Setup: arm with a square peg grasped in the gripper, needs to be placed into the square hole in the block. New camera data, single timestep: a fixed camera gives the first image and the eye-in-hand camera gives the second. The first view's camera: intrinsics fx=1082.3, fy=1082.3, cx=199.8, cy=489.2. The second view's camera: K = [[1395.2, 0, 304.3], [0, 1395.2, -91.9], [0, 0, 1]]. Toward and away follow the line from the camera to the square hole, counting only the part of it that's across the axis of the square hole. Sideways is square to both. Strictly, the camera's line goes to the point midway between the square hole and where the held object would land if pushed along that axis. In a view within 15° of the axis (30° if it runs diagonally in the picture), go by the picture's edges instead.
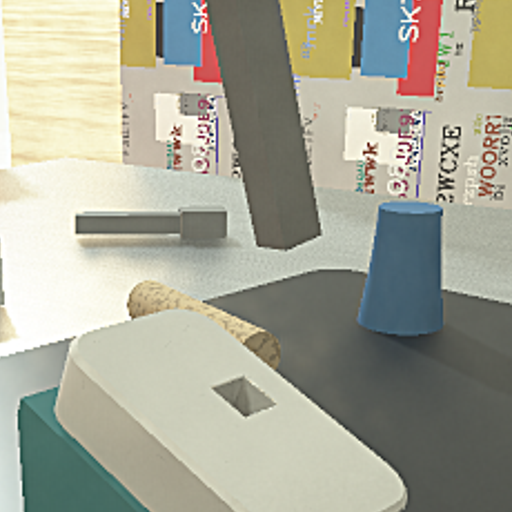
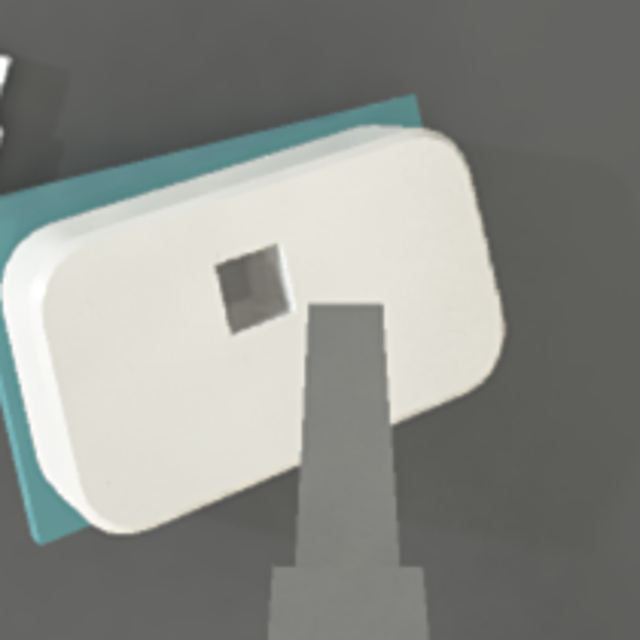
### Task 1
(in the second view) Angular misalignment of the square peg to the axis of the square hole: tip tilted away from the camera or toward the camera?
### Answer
away
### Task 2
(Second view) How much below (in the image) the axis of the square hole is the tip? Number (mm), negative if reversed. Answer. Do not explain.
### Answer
2.0
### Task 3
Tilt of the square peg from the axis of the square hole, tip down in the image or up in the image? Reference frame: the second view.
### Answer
up
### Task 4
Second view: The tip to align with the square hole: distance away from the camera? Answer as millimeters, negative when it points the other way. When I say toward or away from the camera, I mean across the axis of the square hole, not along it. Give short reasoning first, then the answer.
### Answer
The second view: tip at (345, 336), square hole at (255, 288)
The first view: tip at (289, 241), square hole at (244, 395)
Let g be the gap along the axis, d the offset away from the second view's camera, and s the offset downward in the second view
s ≈ 2.0 mm
In the second view it looks 12.8 mm out along the axis: 0.42 g + 0.91 d - 0.01 s = 12.8
In the first view it looks 32.1 mm out along the axis: 0.83 g - 0.51 d - 0.21 s = 32.1
Solving: g = 37.3 mm, d = -3.1 mm
Final answer: 3.1
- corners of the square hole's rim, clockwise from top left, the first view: (211, 387), (244, 375), (277, 403), (245, 416)
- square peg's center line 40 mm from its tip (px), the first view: (248, 31)
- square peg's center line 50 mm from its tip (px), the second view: (347, 607)
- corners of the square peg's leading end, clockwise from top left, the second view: (308, 302), (383, 302), (383, 371), (308, 370)
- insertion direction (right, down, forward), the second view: [-0.43, 0.11, 0.90]
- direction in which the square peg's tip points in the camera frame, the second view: [0.02, -0.20, 0.98]
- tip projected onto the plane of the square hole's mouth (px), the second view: (234, 295)
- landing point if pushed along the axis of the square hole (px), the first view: (233, 386)
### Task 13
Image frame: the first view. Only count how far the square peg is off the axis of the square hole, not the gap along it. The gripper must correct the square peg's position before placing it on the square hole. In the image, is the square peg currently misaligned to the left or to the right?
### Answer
To the left
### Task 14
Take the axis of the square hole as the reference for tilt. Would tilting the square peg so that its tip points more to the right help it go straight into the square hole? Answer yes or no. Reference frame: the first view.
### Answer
no
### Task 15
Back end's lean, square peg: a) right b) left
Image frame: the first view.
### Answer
b
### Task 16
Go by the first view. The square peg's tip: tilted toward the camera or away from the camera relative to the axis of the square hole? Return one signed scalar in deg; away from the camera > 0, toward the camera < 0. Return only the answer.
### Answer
-7
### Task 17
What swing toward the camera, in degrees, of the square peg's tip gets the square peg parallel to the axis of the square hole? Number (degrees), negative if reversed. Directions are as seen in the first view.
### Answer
-7
